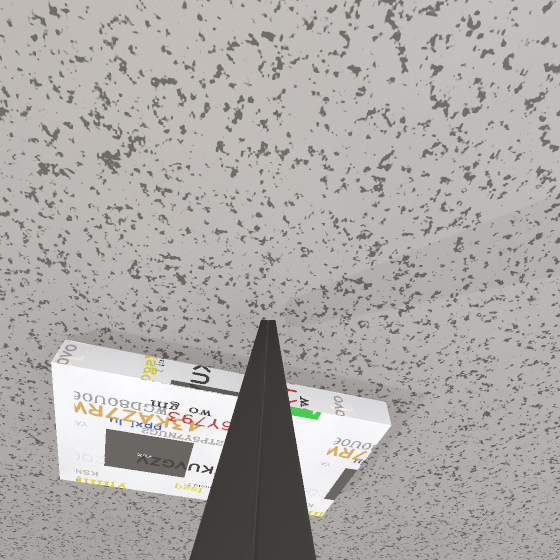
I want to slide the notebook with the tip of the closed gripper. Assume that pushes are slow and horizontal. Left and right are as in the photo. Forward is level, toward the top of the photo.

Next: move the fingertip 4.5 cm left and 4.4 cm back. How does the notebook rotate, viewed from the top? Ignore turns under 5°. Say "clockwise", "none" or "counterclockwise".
counterclockwise

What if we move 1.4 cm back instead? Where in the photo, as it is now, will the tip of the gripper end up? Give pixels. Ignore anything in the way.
(269, 353)
